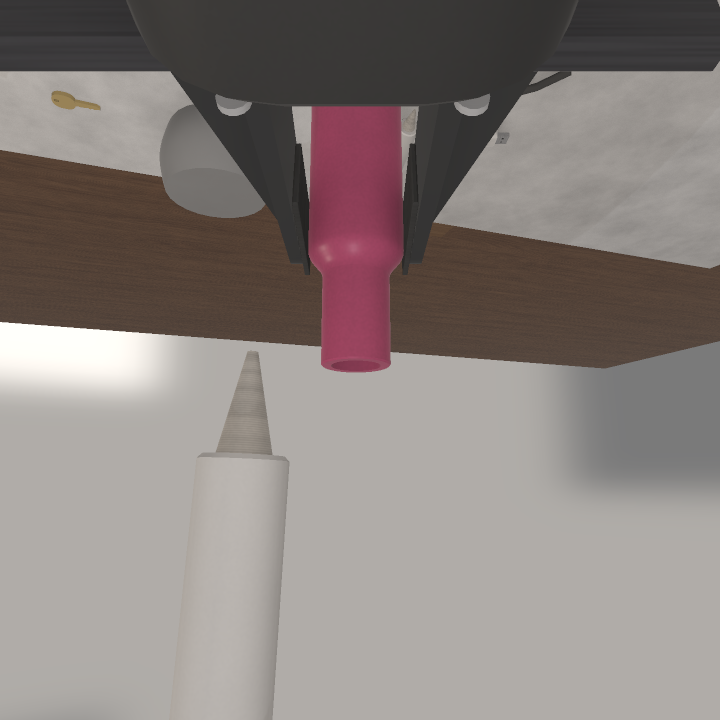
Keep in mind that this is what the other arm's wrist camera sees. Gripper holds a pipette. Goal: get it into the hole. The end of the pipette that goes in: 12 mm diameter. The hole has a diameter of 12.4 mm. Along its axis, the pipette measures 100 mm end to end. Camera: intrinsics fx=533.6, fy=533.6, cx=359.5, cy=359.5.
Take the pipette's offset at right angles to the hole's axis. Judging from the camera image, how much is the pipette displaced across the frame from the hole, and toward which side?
24.1 mm toward the left
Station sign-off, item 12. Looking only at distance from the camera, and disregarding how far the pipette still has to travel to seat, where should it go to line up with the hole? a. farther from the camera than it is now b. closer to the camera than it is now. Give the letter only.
a
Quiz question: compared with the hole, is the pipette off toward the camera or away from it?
Toward it
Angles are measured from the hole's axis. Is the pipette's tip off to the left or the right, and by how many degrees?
The right, 2°
